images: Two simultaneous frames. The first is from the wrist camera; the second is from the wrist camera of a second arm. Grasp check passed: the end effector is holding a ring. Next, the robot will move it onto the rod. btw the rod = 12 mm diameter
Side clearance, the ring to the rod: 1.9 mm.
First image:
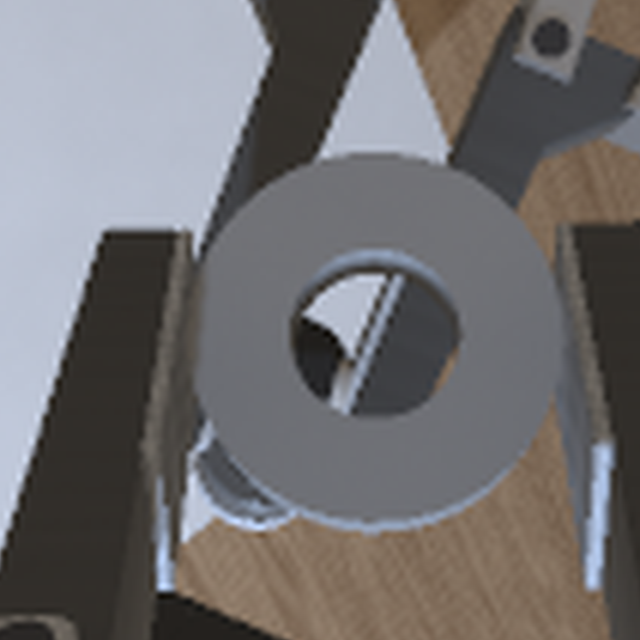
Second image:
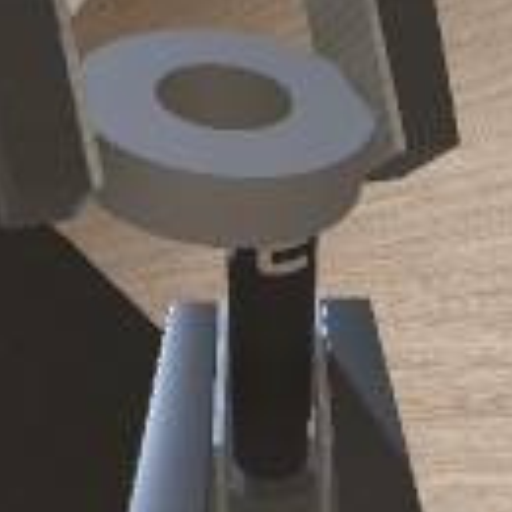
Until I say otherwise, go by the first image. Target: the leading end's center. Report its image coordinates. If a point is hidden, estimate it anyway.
(375, 353)
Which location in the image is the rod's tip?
(294, 370)
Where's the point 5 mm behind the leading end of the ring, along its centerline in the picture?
(375, 342)
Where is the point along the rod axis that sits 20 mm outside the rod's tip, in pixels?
(309, 330)
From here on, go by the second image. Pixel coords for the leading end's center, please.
(217, 165)
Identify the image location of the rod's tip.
(272, 182)
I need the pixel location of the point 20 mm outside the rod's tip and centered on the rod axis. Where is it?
(274, 30)
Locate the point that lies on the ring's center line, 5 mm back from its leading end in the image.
(221, 127)
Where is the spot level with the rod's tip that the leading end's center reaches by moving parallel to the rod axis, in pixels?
(218, 199)
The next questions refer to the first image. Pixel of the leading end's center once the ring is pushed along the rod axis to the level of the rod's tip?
(369, 362)
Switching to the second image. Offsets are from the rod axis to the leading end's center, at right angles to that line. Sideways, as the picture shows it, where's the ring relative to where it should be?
Too far left
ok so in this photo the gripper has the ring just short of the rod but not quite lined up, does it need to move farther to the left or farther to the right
farther to the right
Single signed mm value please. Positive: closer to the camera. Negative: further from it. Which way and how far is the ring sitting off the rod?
3.7
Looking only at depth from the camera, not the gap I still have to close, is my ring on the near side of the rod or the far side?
It's on the near side.
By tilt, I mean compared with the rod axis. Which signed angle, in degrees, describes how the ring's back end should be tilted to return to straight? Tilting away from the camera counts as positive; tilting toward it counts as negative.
-2°
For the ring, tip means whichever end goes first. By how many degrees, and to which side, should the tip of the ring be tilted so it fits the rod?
7° to the right
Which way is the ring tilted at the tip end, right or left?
Left
